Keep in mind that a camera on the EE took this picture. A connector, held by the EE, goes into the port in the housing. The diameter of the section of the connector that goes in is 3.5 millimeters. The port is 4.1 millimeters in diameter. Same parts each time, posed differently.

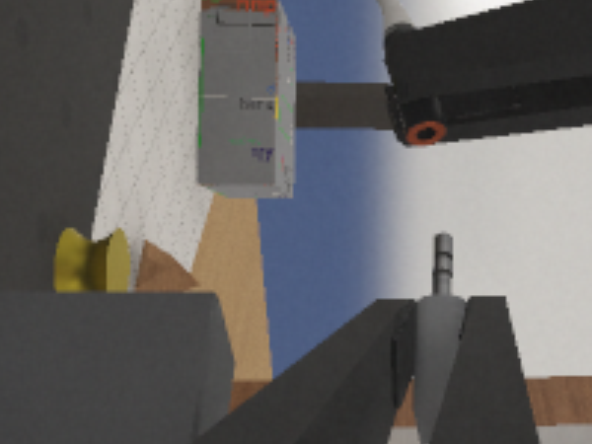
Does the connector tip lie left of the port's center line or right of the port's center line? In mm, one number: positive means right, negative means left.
-1.8

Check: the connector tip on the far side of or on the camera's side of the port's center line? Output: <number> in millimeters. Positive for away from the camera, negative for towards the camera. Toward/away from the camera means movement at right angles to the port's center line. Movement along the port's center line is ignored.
0.1

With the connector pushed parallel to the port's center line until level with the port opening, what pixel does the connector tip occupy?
(417, 136)

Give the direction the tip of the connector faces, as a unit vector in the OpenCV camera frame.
[-0.02, -0.86, 0.51]

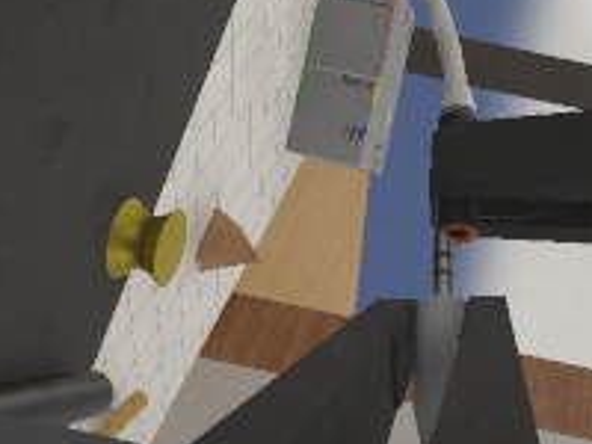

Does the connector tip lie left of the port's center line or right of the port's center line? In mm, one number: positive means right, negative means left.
-2.6

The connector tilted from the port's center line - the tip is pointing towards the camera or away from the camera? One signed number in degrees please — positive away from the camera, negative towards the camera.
0

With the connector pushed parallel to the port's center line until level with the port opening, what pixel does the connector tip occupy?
(442, 233)

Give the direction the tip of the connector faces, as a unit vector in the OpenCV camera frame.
[-0.02, -0.88, 0.48]

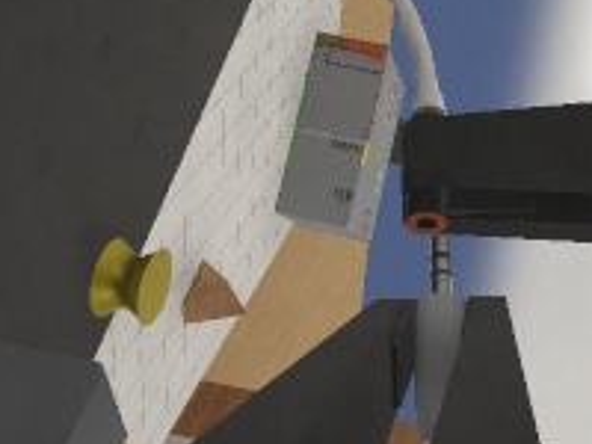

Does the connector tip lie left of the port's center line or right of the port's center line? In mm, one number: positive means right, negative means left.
2.7

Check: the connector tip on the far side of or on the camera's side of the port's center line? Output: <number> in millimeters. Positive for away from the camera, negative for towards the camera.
-2.1

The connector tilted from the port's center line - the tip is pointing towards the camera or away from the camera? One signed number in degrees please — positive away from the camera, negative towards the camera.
-1

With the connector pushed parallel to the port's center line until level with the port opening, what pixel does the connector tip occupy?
(441, 217)

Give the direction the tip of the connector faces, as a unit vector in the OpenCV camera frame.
[-0.04, -0.83, 0.56]

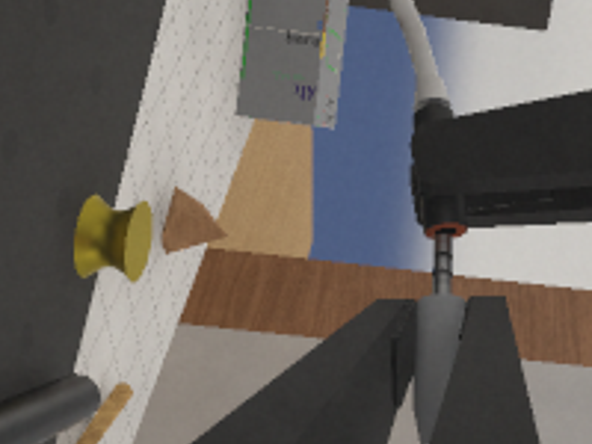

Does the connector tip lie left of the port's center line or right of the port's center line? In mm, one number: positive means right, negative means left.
-0.6

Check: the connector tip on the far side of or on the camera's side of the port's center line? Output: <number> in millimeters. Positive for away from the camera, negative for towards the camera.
0.8

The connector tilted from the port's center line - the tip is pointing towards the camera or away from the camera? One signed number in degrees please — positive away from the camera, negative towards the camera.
6

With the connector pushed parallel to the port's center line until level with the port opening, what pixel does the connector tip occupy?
(442, 233)

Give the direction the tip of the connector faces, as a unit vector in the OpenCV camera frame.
[-0.02, -0.86, 0.51]

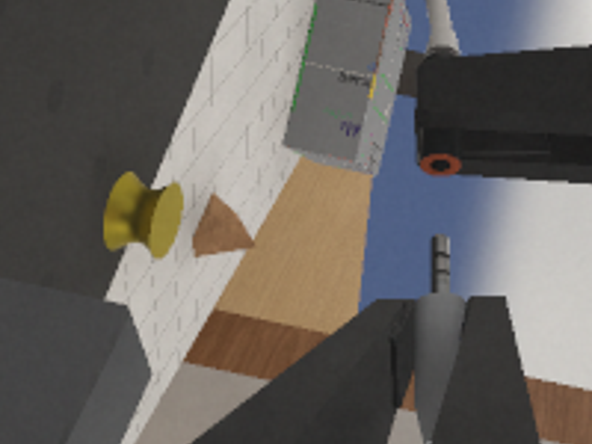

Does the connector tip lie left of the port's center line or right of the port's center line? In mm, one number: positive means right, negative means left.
0.2

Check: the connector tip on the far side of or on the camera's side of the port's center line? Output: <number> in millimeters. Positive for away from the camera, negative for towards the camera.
2.7

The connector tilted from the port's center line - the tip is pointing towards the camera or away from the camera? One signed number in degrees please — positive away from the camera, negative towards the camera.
3

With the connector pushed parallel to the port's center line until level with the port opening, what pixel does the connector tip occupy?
(441, 172)

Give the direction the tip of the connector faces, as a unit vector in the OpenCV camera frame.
[-0.05, -0.84, 0.55]

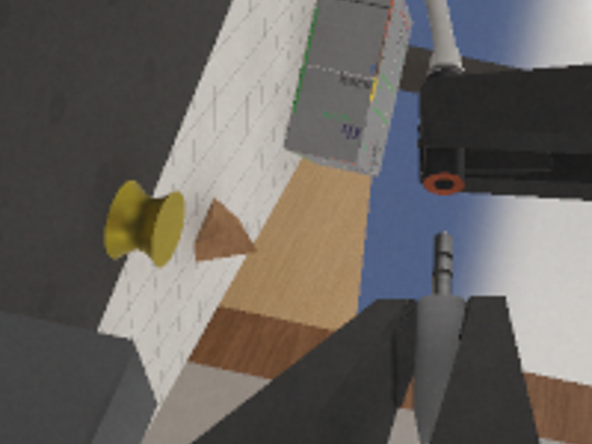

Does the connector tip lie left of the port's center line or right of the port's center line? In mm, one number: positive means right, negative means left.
0.0

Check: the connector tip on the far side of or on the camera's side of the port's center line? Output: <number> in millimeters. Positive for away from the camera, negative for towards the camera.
0.0

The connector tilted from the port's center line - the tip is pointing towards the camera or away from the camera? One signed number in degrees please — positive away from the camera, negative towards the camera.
0

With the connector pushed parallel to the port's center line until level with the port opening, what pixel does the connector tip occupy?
(443, 184)

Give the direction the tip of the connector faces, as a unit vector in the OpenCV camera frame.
[-0.02, -0.86, 0.51]

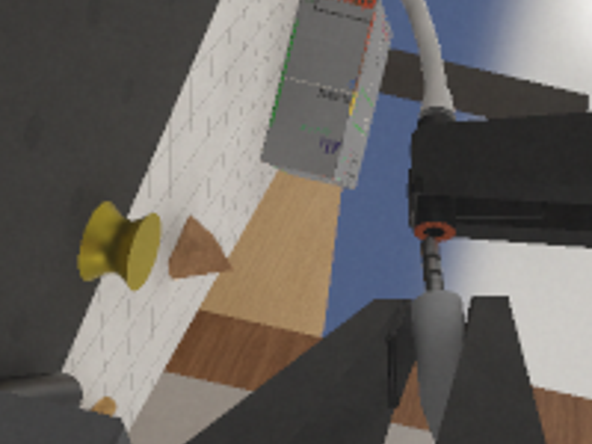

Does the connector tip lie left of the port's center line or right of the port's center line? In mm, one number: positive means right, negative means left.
-1.1

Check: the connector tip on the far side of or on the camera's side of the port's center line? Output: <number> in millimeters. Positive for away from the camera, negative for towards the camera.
0.1

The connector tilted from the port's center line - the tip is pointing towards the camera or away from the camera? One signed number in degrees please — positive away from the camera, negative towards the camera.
7

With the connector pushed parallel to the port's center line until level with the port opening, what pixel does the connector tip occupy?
(429, 232)

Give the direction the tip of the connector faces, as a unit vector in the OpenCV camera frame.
[-0.14, -0.79, 0.60]

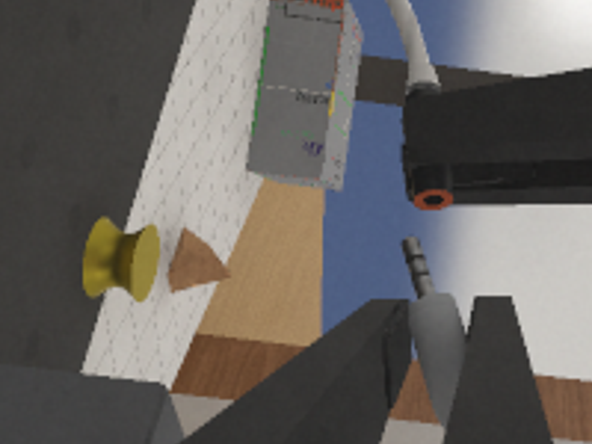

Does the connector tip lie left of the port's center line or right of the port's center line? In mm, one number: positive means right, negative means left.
-5.2

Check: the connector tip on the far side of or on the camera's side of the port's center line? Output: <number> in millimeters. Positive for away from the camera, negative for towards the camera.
-4.9

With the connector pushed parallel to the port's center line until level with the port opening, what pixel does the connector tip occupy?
(405, 189)

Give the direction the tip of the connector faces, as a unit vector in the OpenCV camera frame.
[-0.31, -0.82, 0.48]
